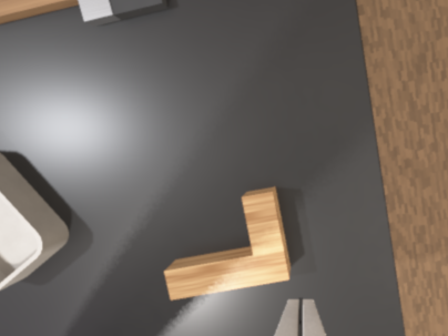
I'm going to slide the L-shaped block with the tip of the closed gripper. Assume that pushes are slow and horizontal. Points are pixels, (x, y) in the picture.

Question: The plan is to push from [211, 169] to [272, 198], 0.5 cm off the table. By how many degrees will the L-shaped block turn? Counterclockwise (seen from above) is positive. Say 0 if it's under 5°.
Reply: -16
